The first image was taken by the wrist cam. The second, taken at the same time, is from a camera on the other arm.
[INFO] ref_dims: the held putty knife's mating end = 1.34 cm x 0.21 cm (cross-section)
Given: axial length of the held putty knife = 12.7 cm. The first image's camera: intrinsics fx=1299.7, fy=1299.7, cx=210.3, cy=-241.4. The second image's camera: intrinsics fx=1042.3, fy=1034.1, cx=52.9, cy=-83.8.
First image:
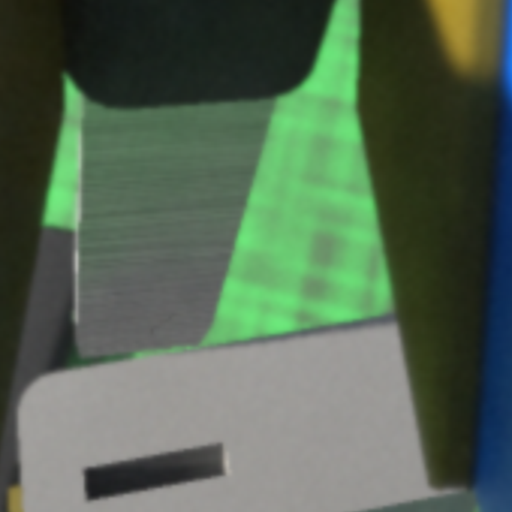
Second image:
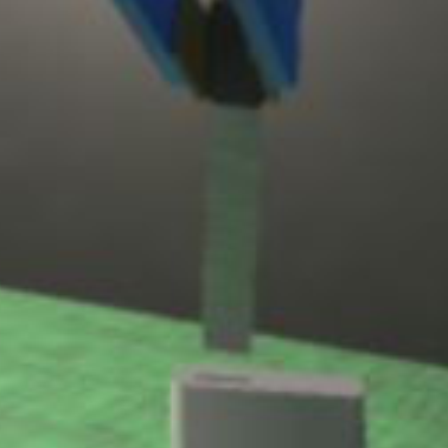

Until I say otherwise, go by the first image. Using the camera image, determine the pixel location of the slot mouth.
(156, 471)

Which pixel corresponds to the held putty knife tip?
(139, 346)

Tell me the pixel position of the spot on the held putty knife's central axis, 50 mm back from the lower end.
(171, 140)

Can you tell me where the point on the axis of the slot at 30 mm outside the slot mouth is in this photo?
(145, 350)

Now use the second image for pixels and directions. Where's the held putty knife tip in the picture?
(226, 352)

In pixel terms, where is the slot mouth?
(224, 378)

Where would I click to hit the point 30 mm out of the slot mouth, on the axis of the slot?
(221, 256)

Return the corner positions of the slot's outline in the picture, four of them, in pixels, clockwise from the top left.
(196, 375), (253, 378), (252, 382), (195, 378)

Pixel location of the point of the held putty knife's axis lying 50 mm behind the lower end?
(233, 163)

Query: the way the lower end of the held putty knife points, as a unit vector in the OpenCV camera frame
[-0.04, 1.00, 0.00]

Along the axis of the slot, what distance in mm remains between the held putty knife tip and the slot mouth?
3.4 mm

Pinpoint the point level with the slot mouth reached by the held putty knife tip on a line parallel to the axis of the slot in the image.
(226, 366)

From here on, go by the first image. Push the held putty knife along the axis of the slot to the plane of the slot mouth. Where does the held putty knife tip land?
(141, 359)

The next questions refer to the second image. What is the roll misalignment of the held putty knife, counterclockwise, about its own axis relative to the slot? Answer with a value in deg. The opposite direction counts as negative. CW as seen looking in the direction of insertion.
-3

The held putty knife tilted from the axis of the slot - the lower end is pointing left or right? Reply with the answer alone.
Left

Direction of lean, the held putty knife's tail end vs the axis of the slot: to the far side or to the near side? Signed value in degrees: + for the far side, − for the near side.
-6

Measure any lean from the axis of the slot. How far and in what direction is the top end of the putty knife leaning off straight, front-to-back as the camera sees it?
6° toward the camera

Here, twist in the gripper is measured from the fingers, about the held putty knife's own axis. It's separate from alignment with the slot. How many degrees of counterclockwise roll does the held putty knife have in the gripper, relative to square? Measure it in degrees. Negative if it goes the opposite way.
7

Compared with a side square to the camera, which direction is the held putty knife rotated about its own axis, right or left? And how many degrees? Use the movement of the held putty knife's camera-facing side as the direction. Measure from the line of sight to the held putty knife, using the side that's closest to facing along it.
Hard to tell from this view: probably between 13 degrees left and 19 degrees right. I'd look again from closer, or from another side.

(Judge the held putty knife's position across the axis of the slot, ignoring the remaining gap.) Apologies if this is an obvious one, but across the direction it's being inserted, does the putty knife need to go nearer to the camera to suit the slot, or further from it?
nearer

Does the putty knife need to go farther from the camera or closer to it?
Closer to the camera, by 10.8 mm.

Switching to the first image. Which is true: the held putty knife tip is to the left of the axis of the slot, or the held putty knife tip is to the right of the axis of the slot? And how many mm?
Left, 0.5 mm

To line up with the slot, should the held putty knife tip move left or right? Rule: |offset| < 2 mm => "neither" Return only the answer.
neither
